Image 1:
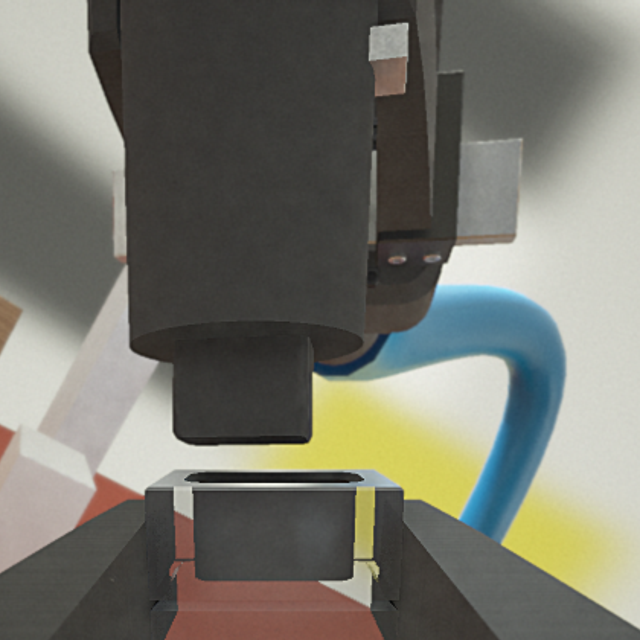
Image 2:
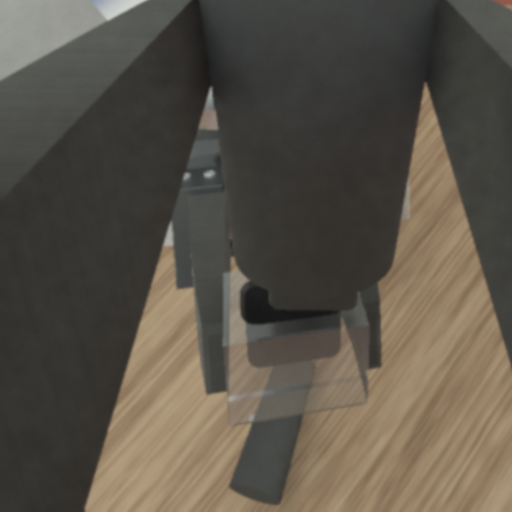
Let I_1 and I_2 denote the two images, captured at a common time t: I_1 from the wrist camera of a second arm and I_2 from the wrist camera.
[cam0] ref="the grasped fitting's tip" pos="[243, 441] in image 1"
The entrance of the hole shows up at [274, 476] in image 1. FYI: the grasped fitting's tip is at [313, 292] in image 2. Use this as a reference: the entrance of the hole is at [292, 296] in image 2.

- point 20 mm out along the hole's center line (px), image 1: [274, 318]
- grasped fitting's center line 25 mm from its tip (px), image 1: [245, 259]
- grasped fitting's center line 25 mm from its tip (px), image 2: [314, 210]

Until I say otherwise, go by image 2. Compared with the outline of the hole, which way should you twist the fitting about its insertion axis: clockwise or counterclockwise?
Twist it counterclockwise.

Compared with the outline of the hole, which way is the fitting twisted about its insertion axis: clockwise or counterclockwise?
It's twisted clockwise.

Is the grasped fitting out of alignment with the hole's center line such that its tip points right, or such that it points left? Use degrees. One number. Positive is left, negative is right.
1
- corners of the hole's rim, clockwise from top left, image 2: [243, 283], [333, 272], [343, 309], [245, 323]

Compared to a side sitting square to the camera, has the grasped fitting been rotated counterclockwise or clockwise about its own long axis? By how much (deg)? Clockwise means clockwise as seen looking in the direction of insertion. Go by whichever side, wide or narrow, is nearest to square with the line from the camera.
0°
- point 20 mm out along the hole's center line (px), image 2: [289, 221]
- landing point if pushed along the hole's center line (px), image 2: [313, 308]

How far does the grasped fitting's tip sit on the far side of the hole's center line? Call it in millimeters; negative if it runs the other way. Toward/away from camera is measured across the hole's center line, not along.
-4

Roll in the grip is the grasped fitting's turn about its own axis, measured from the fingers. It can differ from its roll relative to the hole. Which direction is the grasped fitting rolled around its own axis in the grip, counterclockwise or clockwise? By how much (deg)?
0°
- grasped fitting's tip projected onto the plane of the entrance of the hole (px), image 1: [244, 473]

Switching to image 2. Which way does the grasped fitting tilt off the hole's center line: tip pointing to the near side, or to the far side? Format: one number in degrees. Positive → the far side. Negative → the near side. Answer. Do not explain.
12

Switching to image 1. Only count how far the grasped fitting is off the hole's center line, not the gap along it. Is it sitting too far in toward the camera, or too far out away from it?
Too far out away from it

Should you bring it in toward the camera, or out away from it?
In toward the camera
